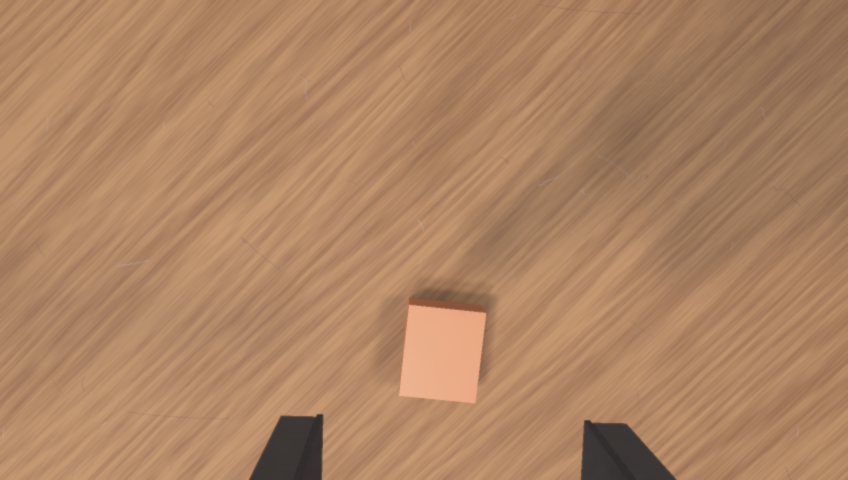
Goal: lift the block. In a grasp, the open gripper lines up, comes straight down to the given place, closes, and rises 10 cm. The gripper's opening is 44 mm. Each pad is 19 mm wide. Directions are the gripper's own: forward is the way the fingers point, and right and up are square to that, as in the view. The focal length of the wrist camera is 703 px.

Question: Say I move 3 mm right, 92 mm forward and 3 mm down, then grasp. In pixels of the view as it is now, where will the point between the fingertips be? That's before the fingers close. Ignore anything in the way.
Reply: (439, 351)

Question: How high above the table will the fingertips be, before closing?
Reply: 9 mm

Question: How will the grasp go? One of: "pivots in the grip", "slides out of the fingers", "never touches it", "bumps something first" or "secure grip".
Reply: secure grip
